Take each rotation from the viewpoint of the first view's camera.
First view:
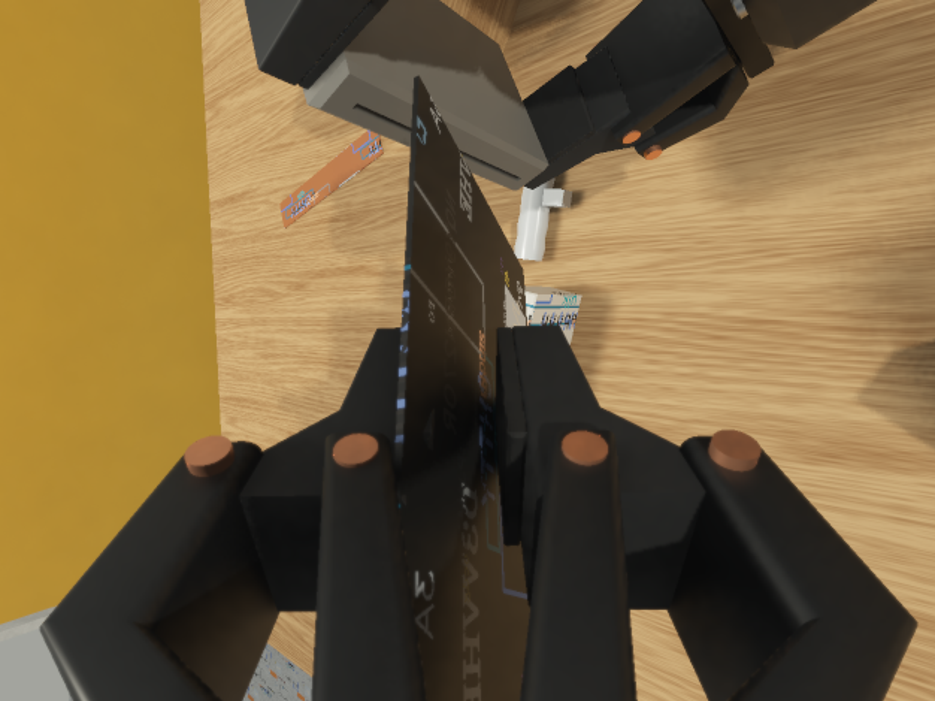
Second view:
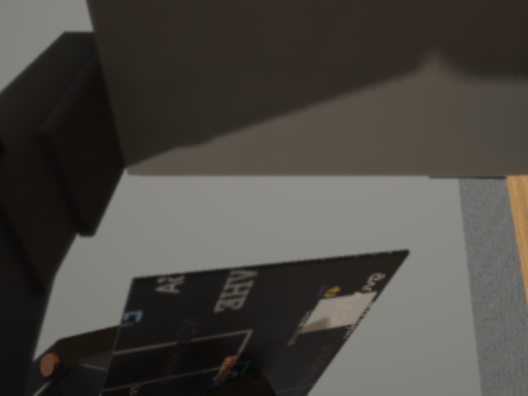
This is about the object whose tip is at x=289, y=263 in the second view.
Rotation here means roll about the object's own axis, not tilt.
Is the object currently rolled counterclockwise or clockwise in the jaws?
Counterclockwise
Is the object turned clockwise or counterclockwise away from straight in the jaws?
Counterclockwise
